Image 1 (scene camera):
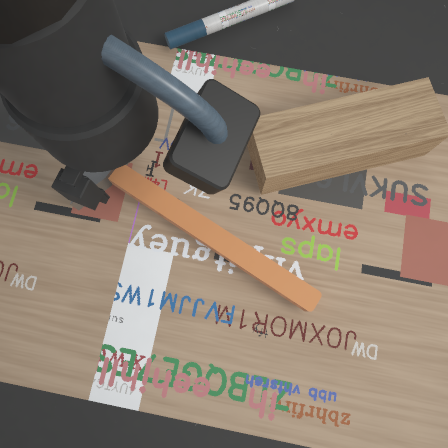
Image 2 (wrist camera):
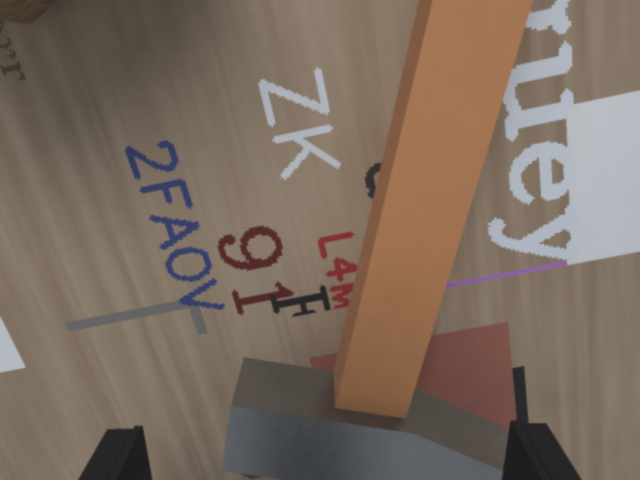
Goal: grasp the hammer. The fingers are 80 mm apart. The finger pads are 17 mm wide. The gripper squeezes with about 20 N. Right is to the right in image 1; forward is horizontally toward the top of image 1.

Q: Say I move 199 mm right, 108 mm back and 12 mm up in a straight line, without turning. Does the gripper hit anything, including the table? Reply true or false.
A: true
